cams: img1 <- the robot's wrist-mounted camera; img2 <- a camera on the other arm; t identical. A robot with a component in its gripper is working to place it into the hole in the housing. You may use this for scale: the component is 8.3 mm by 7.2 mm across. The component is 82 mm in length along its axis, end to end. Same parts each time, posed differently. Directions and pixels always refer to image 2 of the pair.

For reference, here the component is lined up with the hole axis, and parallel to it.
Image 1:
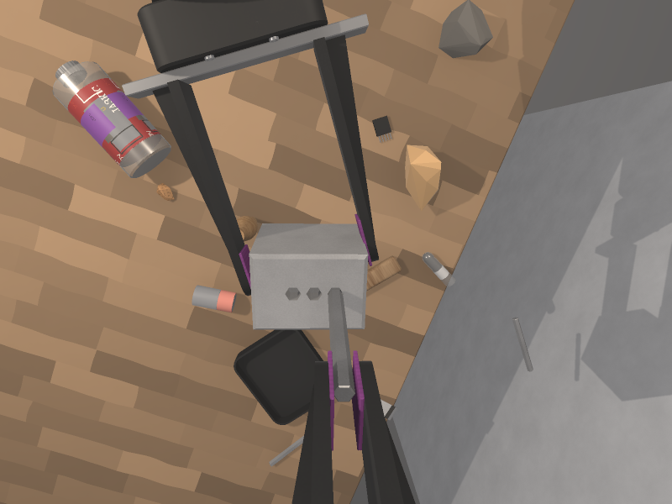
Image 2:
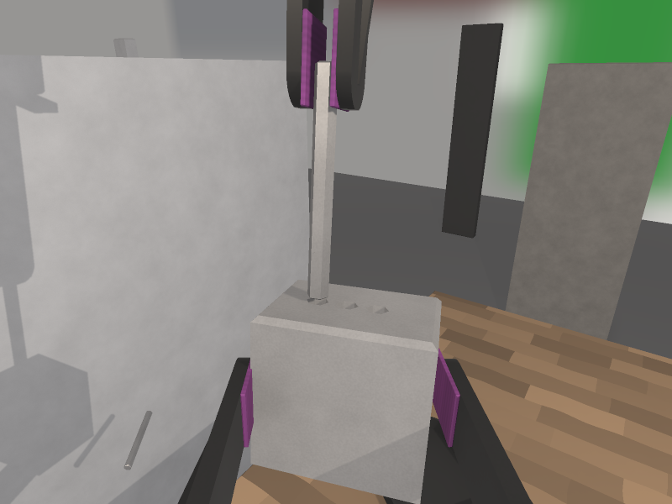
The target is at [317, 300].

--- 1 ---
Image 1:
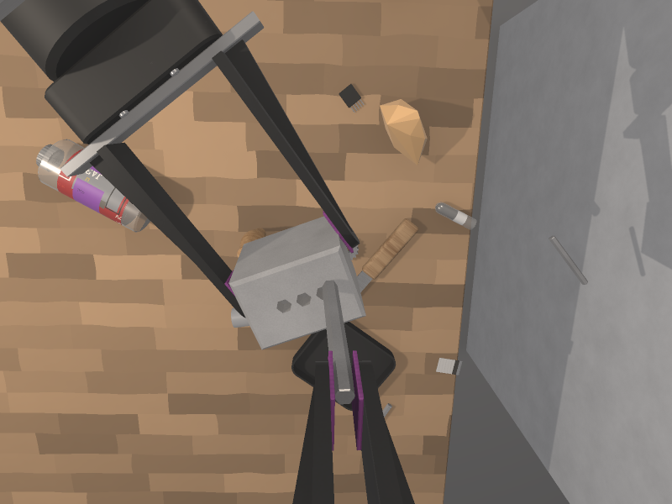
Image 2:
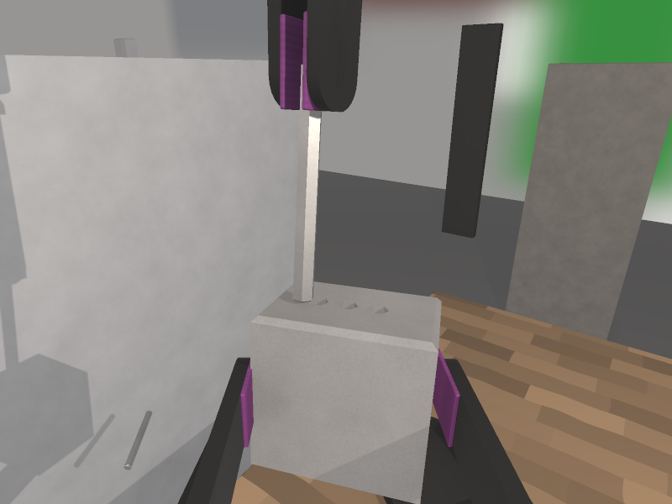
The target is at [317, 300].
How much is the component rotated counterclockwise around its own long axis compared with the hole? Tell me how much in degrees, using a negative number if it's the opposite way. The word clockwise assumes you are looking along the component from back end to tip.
-17.9
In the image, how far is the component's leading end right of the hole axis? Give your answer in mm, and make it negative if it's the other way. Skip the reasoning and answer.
-5.5
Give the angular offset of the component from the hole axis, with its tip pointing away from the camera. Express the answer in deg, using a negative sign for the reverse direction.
-2.9
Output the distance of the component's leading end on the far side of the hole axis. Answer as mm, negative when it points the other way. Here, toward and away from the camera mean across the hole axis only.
-2.1
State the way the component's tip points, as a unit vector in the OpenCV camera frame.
[-0.06, 0.98, 0.21]

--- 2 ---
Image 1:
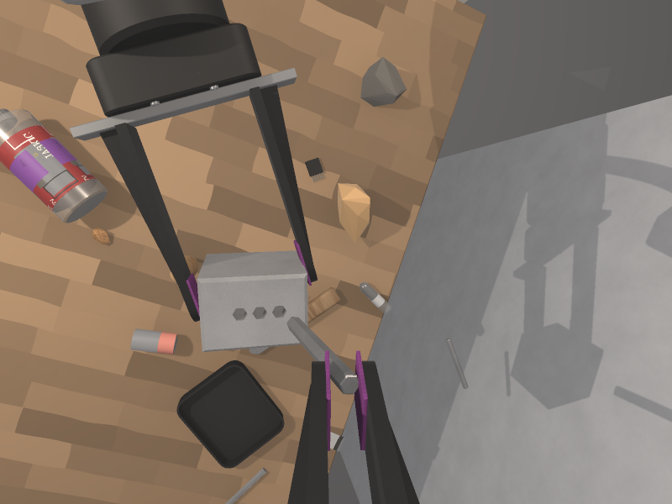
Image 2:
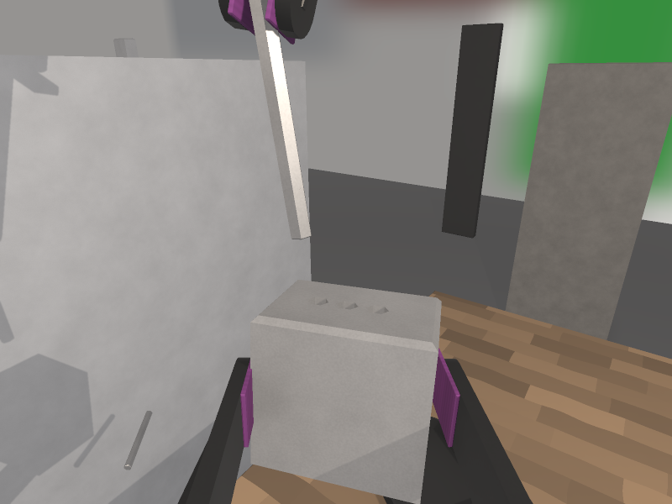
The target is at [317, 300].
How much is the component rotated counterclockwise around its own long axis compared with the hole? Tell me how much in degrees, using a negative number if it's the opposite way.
-11.8
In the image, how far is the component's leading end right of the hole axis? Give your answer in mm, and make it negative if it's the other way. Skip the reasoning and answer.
-6.8
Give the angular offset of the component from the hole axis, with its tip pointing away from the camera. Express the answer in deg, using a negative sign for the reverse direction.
+3.4
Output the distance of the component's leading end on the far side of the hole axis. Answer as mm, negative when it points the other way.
-1.0
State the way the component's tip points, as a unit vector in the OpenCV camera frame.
[0.14, 0.94, 0.32]

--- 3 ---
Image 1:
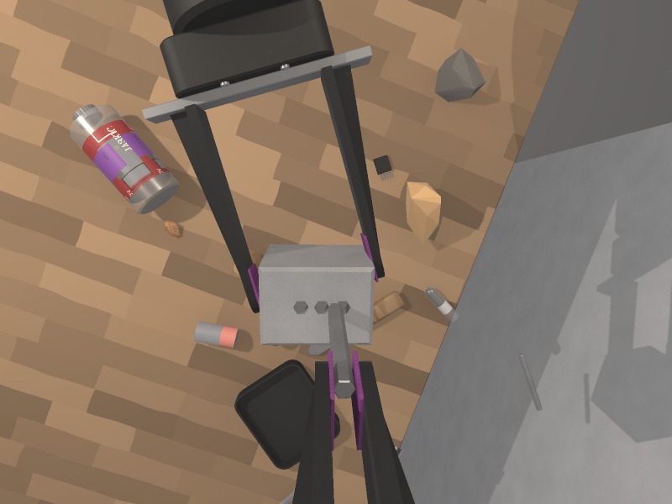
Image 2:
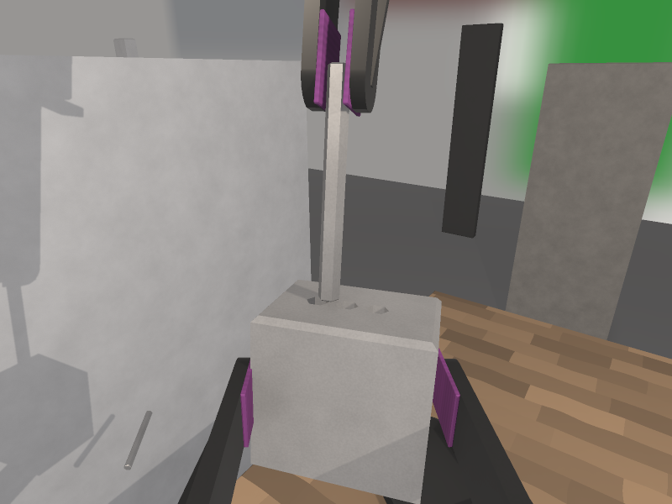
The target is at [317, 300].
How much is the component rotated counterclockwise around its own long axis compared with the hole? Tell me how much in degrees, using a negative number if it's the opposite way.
0.0
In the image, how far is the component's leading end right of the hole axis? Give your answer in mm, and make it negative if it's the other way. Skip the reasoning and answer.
+4.1
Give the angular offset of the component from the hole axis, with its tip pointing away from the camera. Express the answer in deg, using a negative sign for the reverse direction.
0.0
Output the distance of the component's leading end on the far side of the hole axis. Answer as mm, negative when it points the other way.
-0.8
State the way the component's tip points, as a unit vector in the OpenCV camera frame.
[-0.05, 0.96, 0.26]

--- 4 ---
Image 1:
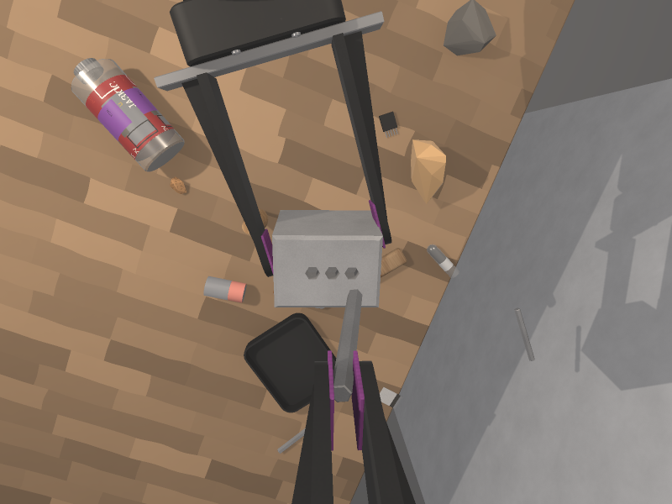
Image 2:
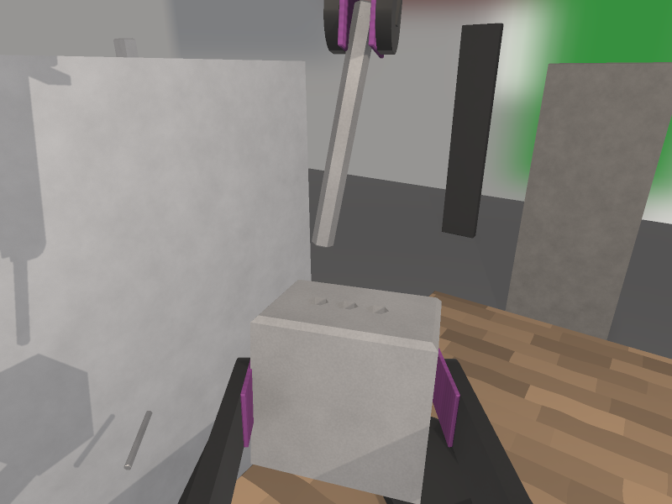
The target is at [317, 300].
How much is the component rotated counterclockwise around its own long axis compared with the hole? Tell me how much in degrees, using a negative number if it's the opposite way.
+11.1
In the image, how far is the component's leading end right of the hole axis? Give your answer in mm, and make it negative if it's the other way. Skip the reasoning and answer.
+0.9
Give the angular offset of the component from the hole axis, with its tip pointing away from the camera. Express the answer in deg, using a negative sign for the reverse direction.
+1.8
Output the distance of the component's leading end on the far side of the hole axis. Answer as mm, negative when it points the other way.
+3.8
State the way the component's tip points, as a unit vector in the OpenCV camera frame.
[-0.19, 0.94, 0.28]

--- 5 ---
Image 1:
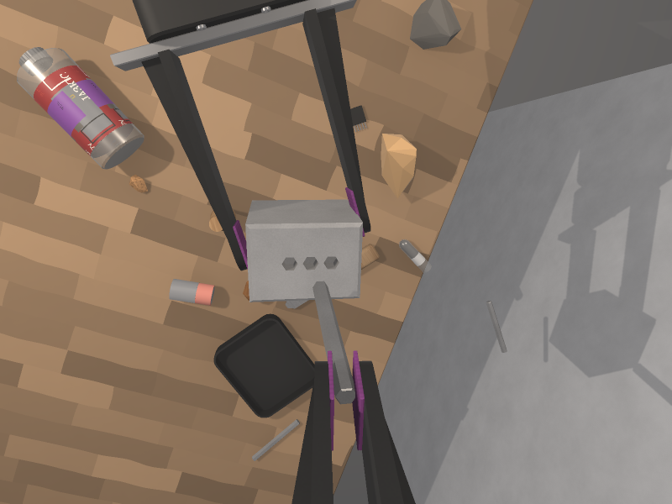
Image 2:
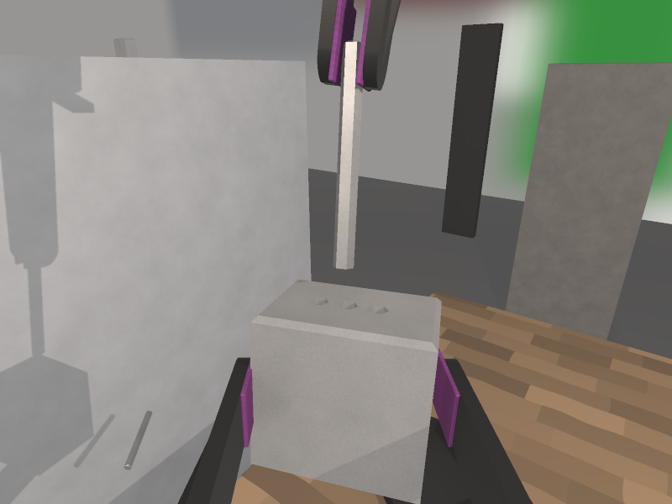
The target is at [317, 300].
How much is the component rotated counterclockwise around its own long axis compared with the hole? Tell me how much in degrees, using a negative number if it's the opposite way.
0.0
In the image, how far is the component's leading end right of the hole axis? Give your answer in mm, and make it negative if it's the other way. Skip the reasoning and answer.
+9.3
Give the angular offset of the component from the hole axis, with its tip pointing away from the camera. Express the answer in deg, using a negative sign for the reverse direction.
-5.5
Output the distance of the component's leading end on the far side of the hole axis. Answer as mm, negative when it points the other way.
+7.0
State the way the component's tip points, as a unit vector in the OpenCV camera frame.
[-0.04, 0.99, 0.16]
